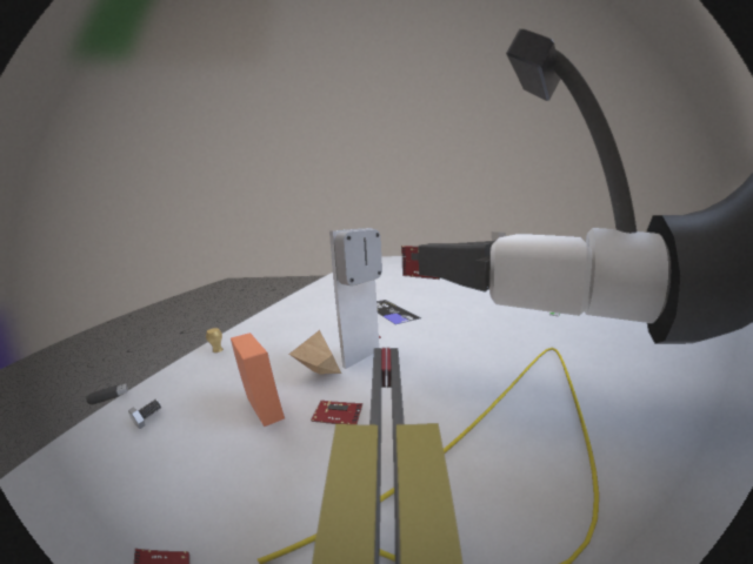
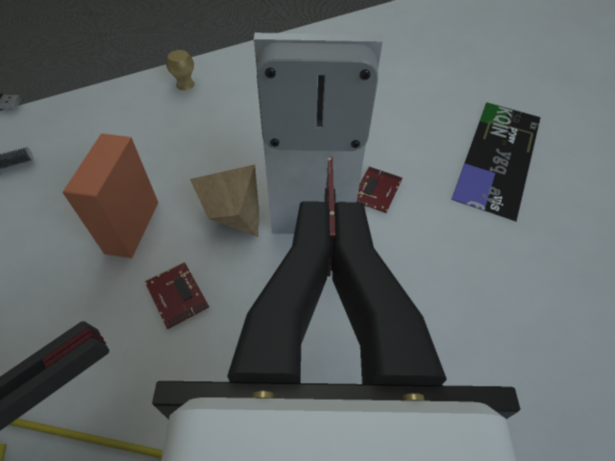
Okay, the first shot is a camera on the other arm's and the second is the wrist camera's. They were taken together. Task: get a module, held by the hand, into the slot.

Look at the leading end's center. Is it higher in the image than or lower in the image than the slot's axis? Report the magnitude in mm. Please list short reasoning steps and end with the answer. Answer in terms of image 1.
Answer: Leading end at [402, 261], slot at [365, 252]
Gap along the axis ≈ 36.4 mm
Pushed straight in, it lands at [368, 259]
Its miss has a component of 7.0 px down in the image
Scale that way ≈ 1.13 px/mm
Offset = 7.0 / 1.13 = 6.2 mm
Answer: 6.2 mm lower
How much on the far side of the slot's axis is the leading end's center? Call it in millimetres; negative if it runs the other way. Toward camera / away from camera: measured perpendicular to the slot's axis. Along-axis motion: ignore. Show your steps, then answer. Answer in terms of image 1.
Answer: Image 1: leading end at [402, 261], slot at [365, 252]
Image 2: leading end at [328, 180], slot at [320, 103]
Let g be the gap along the axis, d the offset away from image 1's camera, and s the offset downward in image 1
s ≈ 6.2 mm
In image 1 it looks 29.4 mm out along the axis: 0.73 g + 0.68 d - 0.01 s = 29.4
In image 2 it looks 2.9 mm across the axis (right is positive): 0.98 d - 0.19 s = 2.9
Solving: g = 36.5 mm, d = 4.2 mm
Answer: 4.2
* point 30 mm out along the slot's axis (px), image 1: [393, 252]
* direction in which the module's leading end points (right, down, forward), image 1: [-0.76, -0.10, 0.65]
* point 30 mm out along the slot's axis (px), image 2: [320, 155]
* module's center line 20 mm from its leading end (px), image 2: [329, 223]
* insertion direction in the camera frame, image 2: [0.01, -0.81, 0.59]
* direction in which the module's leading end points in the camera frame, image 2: [0.01, -0.81, 0.59]
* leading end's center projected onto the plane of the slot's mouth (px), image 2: [327, 116]
